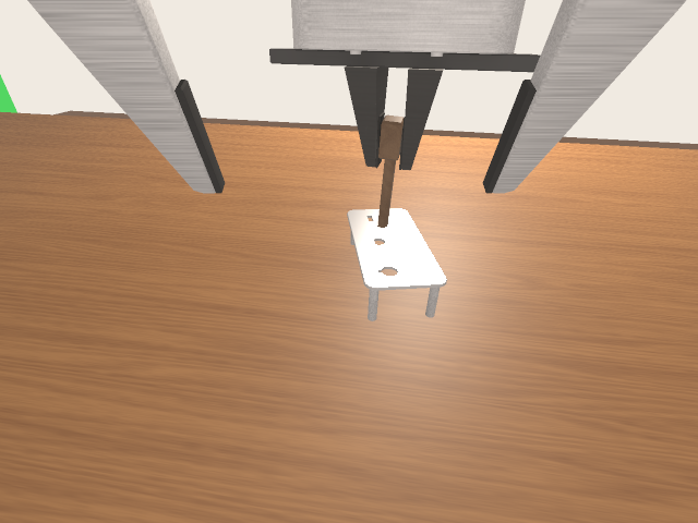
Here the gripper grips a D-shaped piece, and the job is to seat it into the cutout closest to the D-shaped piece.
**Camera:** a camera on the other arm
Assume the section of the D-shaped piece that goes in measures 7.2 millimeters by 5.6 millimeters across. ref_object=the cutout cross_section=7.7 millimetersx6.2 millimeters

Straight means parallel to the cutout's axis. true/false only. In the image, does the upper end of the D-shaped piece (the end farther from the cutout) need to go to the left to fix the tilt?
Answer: true

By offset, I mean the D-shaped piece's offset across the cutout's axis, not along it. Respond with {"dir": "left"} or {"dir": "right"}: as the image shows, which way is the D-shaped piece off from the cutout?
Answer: {"dir": "right"}

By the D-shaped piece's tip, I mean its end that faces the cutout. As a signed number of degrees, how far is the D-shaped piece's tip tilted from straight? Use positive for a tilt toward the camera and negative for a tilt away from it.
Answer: -8°

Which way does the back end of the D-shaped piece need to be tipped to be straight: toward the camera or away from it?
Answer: The back end needs to be tipped away from the camera.
